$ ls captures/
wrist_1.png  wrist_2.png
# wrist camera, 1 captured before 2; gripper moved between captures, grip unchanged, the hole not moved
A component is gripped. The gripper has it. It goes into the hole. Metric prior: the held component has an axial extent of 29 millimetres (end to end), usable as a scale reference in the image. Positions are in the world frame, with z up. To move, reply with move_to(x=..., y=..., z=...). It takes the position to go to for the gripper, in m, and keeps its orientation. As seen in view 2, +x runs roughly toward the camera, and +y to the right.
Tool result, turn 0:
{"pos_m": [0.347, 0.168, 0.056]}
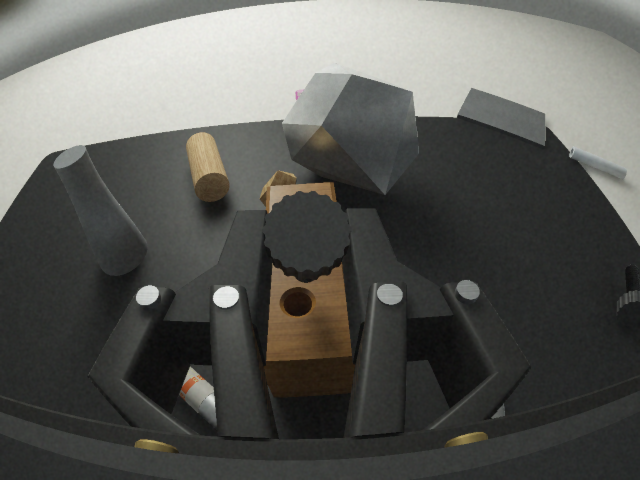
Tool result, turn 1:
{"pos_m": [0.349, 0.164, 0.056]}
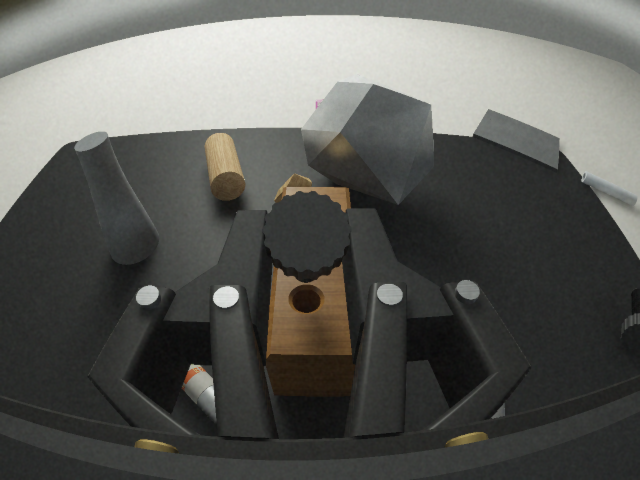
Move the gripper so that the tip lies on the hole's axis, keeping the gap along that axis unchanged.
move_to(x=0.353, y=0.164, z=0.056)
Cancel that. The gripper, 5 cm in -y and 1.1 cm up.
move_to(x=0.349, y=0.114, z=0.067)
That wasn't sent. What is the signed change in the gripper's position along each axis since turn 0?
[0.002, -0.004, 0.000]
